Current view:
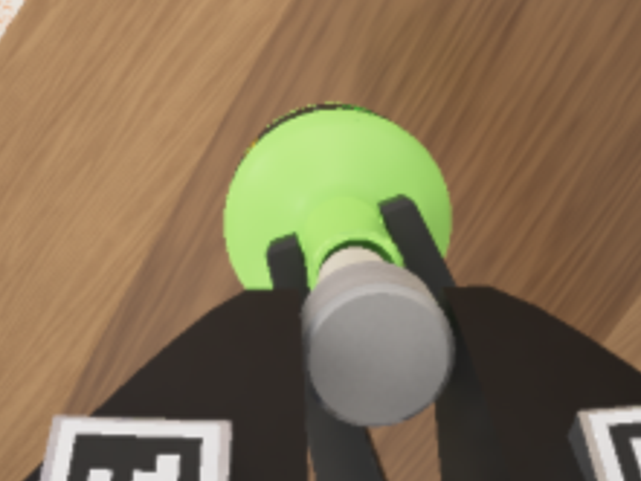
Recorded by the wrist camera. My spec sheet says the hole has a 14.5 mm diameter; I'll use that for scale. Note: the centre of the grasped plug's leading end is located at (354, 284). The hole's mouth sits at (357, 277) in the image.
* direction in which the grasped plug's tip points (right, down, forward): [-0.02, -0.12, 0.99]
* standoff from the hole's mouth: 17.6 mm
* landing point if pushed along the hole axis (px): (345, 257)
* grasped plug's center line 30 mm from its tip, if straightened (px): (375, 347)
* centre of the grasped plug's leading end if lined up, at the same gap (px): (367, 306)

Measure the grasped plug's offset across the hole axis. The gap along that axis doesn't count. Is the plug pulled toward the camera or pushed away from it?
pulled

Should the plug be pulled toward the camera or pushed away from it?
pushed
